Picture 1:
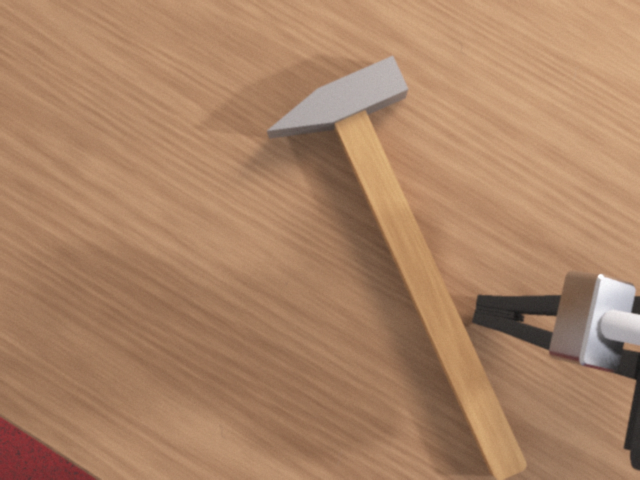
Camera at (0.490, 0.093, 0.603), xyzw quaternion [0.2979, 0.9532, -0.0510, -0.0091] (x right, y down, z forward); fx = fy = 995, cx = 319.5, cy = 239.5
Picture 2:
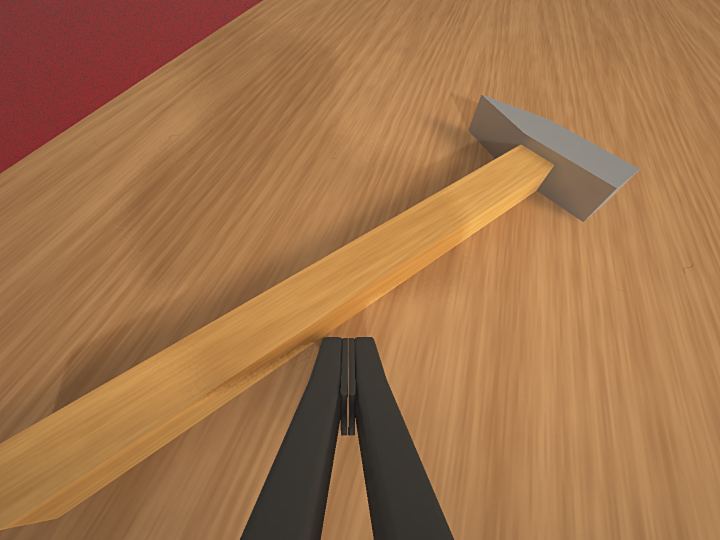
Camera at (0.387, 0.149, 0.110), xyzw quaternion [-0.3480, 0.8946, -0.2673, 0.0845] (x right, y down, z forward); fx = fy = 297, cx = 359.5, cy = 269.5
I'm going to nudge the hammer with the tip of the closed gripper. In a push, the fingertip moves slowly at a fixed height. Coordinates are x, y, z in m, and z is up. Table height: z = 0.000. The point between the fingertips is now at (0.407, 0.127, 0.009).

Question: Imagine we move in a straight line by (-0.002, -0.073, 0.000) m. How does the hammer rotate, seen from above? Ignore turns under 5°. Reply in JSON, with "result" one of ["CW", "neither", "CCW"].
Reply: {"result": "neither"}
